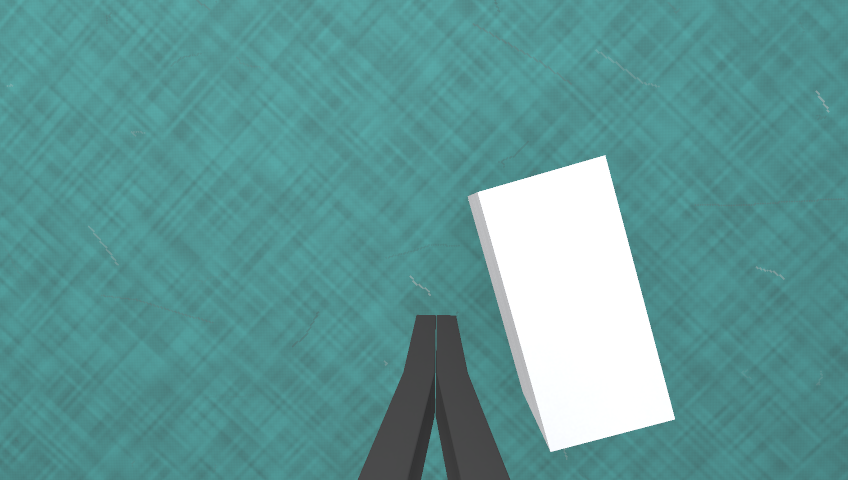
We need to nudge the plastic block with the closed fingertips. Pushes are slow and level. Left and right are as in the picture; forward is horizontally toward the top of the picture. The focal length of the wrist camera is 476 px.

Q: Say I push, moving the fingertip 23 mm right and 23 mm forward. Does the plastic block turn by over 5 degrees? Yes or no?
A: Yes

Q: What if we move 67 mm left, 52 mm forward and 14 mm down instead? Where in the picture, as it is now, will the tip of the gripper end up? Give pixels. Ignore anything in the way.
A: (208, 148)

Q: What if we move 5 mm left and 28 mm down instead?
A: (420, 313)

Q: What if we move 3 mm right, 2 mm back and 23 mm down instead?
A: (445, 323)
